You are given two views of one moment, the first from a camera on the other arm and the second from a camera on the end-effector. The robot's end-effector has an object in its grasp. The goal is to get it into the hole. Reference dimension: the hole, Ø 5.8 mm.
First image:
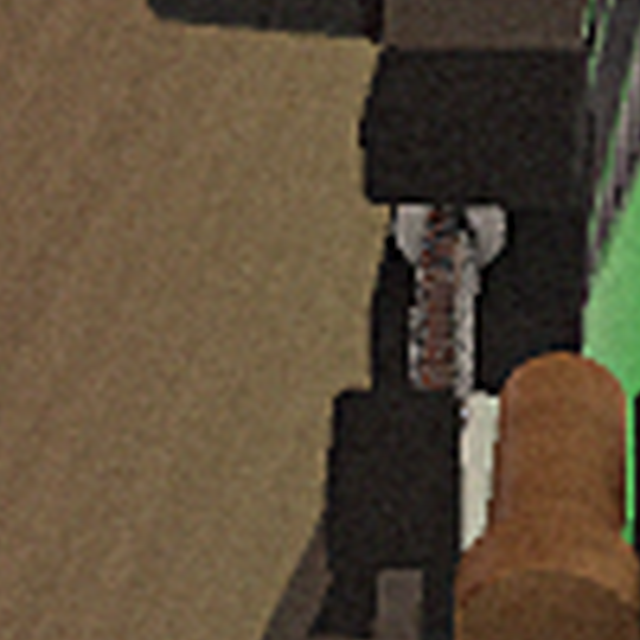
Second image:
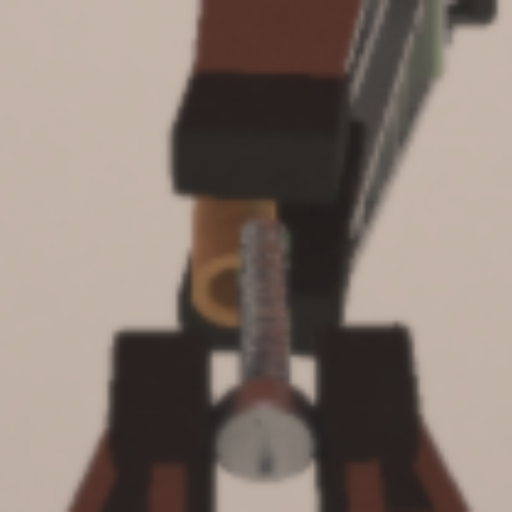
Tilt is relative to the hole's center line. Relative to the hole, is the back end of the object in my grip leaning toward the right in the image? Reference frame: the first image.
No

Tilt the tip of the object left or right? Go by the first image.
Left

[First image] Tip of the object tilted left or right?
Right

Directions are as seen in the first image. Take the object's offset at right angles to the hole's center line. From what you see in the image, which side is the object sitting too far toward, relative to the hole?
The left

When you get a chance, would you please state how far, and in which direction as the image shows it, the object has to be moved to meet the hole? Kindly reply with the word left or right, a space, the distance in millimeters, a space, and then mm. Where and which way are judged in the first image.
right 9.2 mm

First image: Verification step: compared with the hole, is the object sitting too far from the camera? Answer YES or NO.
YES

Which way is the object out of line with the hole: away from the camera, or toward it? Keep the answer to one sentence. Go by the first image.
It is out of line away from the camera.
